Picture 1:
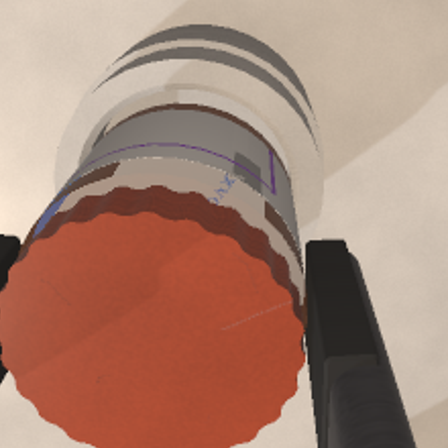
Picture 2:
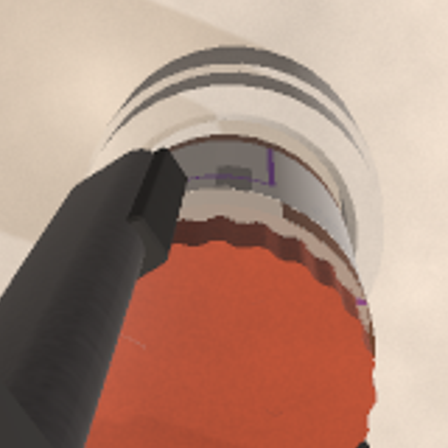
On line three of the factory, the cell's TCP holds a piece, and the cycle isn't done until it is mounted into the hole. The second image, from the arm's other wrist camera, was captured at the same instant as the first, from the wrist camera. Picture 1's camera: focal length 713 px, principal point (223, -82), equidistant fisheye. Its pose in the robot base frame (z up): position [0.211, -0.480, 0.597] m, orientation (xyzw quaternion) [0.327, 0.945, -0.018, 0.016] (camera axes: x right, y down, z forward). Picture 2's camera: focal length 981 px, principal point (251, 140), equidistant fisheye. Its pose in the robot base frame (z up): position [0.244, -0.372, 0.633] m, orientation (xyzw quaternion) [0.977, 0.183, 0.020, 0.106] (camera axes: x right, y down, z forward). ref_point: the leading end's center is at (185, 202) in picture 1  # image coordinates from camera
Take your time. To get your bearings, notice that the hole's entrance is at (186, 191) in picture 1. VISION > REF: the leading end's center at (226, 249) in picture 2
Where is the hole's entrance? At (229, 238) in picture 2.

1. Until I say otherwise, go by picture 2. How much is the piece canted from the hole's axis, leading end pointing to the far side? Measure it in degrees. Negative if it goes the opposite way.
-0.2
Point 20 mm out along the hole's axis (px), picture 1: (178, 220)
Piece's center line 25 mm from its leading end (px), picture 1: (174, 244)
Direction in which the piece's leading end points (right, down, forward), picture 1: [0.04, 0.03, 1.00]
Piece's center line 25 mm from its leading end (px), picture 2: (223, 291)
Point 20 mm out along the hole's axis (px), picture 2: (227, 268)
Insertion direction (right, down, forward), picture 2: [0.00, -0.22, 0.98]
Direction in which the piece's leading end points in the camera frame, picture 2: [0.00, -0.22, 0.98]
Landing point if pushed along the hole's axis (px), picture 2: (227, 236)
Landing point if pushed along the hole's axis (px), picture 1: (188, 190)
